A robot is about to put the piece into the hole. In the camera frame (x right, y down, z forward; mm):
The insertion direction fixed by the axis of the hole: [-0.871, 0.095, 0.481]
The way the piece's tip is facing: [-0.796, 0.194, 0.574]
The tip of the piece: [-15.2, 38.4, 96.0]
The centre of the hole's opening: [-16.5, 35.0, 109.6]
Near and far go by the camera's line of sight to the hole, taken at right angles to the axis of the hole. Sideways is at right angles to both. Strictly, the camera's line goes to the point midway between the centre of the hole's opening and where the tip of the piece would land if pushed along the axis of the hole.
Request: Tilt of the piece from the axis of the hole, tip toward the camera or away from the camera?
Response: Away
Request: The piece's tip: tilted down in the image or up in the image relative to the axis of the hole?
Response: Down
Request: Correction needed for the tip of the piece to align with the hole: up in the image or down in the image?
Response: Up
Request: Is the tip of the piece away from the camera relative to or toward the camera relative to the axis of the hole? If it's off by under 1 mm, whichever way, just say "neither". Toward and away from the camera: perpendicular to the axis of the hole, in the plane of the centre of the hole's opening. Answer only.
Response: Toward
